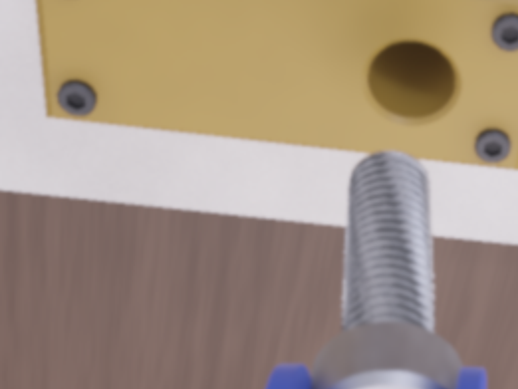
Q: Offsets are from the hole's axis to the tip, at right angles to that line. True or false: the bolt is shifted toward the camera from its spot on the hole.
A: False

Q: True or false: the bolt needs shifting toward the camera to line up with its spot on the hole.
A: True

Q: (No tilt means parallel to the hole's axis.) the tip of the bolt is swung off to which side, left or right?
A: left

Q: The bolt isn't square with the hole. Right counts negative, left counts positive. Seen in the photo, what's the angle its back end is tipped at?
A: -3°

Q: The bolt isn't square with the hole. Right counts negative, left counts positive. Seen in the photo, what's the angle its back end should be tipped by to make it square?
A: 3°

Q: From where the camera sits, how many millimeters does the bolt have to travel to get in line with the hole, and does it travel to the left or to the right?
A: 2 mm, to the right
